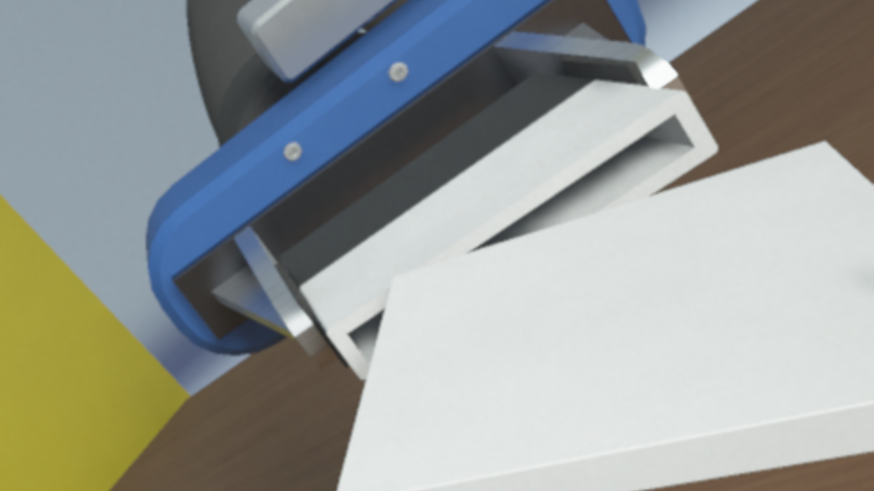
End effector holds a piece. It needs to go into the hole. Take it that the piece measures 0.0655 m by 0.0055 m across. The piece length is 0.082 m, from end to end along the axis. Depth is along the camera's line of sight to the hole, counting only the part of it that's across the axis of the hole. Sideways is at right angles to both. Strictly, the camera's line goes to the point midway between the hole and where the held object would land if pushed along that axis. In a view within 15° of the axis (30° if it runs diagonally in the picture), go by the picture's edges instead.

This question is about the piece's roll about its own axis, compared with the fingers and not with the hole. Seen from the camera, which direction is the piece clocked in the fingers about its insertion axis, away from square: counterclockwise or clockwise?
clockwise
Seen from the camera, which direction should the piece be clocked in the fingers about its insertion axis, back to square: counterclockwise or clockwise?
counterclockwise
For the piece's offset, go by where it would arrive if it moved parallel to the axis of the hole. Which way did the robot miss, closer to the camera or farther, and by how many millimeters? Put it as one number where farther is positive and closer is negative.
+3.3 mm
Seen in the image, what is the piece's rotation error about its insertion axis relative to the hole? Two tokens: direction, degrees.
clockwise 13
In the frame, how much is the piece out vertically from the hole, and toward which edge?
8.4 mm, toward the top edge
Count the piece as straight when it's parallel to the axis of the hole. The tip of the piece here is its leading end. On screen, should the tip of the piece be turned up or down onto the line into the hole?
down
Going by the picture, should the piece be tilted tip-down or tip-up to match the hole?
tip-down
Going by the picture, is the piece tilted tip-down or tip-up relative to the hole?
tip-up
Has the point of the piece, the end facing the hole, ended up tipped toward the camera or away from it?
Away from it
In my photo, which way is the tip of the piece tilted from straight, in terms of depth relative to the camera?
Away from the camera
